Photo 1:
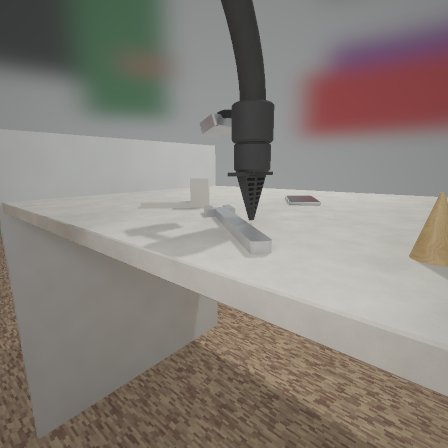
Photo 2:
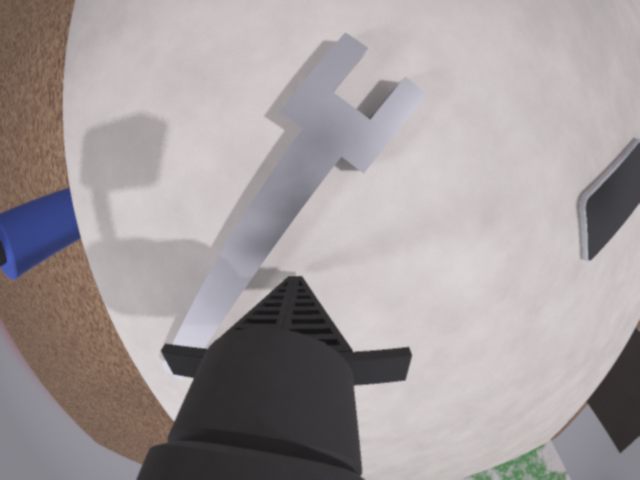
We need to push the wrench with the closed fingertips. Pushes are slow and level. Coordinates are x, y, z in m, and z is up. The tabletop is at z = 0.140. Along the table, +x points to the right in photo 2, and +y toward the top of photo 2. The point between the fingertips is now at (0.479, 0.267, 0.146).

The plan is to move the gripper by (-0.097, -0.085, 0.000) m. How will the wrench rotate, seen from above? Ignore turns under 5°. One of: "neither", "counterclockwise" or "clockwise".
neither
